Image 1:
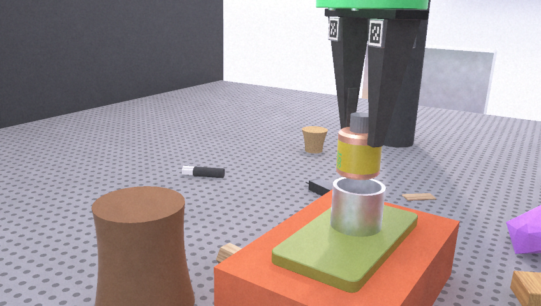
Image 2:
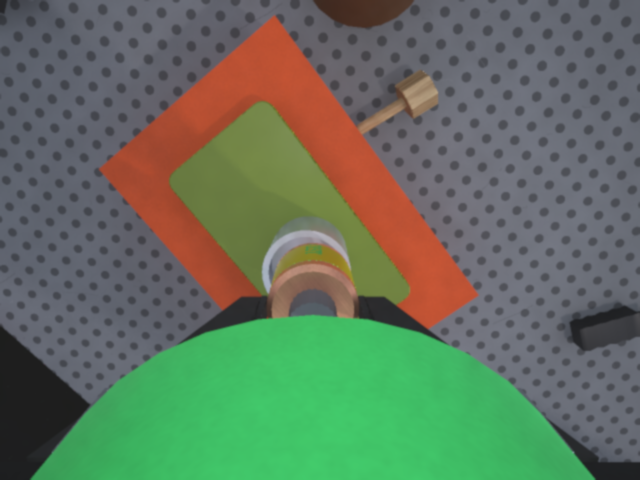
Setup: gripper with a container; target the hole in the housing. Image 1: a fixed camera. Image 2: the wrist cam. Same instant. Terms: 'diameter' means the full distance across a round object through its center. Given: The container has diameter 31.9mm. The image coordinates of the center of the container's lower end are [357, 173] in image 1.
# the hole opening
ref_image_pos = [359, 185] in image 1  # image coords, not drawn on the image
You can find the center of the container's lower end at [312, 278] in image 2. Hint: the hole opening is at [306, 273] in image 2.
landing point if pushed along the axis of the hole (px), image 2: [313, 272]
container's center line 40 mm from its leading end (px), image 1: [361, 121]
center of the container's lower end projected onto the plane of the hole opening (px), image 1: [356, 184]
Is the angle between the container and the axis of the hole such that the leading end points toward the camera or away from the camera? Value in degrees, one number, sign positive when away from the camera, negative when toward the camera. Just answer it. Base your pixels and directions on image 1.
-1.1
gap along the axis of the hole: 8 mm
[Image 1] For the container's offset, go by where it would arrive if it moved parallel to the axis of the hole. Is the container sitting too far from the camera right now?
Yes
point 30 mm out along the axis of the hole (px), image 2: [303, 299]
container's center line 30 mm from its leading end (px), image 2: [312, 307]
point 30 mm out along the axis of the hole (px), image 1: [362, 147]
